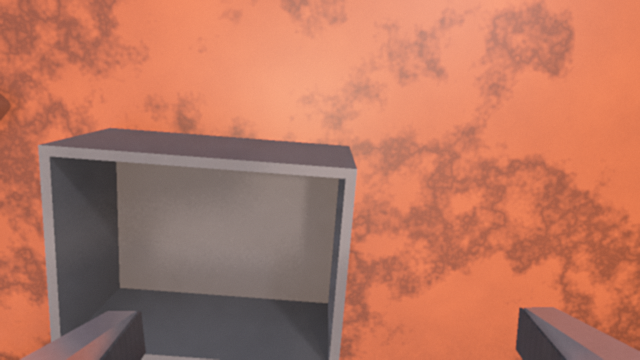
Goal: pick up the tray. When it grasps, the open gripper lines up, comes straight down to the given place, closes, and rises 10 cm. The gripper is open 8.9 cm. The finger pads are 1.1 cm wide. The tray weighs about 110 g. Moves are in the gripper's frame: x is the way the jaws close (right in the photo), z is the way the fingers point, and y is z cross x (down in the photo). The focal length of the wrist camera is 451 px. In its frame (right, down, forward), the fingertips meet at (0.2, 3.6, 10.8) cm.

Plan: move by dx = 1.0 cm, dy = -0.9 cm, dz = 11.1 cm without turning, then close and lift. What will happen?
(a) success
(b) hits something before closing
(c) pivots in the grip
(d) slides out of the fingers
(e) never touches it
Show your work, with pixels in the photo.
Open fingertips: (255, 185) and (443, 183)
Their height above the table: 1.6 cm
Way in: clear.
The fingers overlap it by 4.2 cm from their tips.
Width at the pads: 0.4 cm
Once gripped, the pads press on it head-on.
Weight: about 110 g
Center of mass: (217, 236), 6.5 cm horizontally from the middle of where it's gripped
The pads can hold that.
Answer: a

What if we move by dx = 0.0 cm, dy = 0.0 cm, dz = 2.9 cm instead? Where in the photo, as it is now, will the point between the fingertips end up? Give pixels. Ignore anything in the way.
(328, 277)

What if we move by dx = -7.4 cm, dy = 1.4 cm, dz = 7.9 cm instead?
(151, 259)

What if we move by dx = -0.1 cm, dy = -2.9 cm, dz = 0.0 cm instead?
(322, 211)
